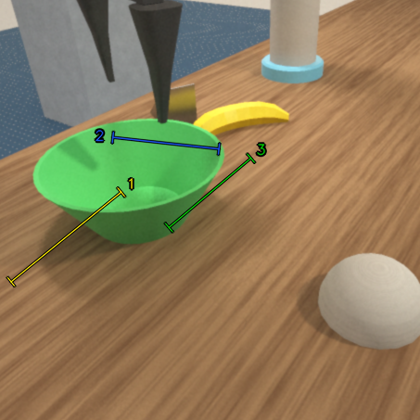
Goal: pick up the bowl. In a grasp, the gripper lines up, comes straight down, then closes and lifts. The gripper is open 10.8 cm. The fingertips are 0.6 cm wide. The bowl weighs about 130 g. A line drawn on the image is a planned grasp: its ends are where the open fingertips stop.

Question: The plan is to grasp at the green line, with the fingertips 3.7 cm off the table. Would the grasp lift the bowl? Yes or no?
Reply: No
